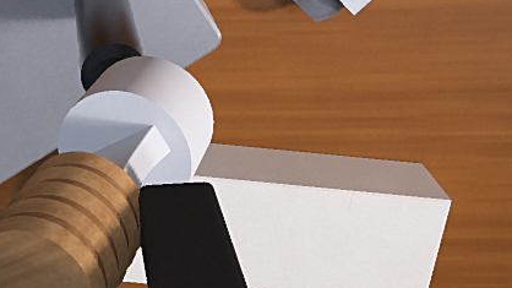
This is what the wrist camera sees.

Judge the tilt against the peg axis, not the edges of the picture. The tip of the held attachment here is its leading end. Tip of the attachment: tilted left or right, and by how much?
Right by 21°

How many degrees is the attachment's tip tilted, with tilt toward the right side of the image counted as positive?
21°

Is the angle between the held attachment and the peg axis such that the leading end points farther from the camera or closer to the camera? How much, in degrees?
6 degrees farther
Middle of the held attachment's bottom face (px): (150, 115)
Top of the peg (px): (115, 79)
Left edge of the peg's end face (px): (91, 83)
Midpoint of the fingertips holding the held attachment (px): (60, 218)
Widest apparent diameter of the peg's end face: 47 px
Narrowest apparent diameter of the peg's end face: 43 px
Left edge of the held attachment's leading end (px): (92, 118)
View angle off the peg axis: 24 degrees
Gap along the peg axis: 16.1 mm
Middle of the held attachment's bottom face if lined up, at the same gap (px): (121, 116)
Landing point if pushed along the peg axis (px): (141, 77)
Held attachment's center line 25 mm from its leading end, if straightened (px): (169, 190)
